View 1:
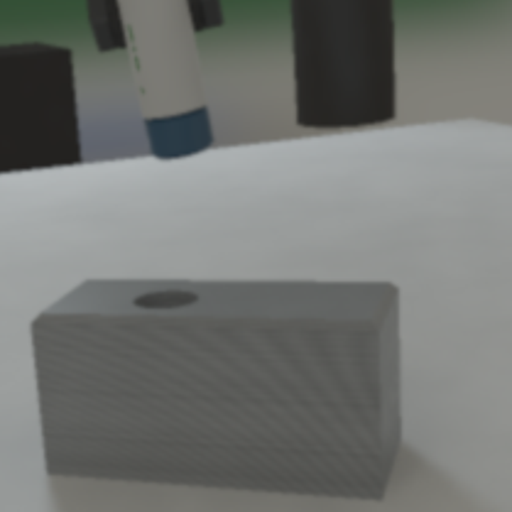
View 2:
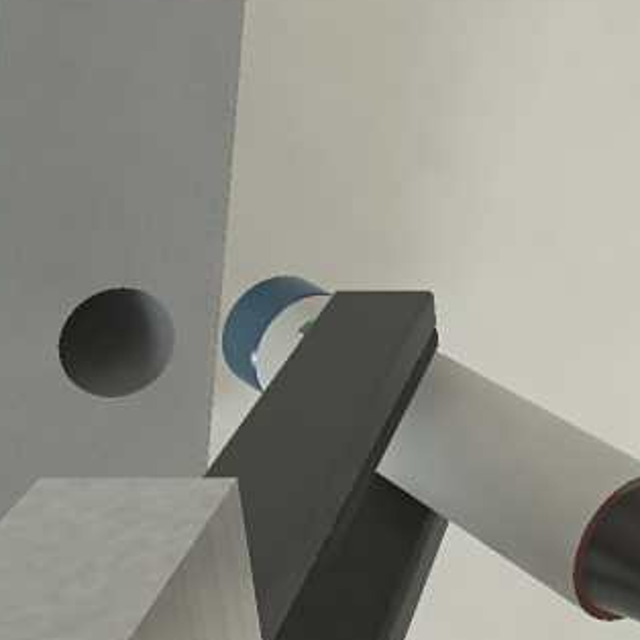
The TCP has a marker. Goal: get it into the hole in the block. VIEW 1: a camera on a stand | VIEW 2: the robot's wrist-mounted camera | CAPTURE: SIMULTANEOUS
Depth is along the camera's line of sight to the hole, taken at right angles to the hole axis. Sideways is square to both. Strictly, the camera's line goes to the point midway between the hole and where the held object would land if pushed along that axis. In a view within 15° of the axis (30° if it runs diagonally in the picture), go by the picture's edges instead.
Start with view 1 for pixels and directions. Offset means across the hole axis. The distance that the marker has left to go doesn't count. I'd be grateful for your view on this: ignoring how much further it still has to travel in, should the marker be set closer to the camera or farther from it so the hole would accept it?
farther
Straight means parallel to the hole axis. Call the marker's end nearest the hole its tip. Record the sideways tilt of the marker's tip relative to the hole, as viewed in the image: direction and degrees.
Right, 7.6°
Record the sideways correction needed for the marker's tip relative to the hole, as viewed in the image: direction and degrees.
Left, 7.6°
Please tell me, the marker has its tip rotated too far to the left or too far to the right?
Too far to the right.
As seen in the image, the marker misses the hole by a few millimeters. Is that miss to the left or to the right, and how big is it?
To the right, 5.9 mm
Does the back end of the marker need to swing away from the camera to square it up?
Yes
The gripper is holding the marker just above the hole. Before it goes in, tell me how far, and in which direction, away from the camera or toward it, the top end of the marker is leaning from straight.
2.7 degrees, toward the camera
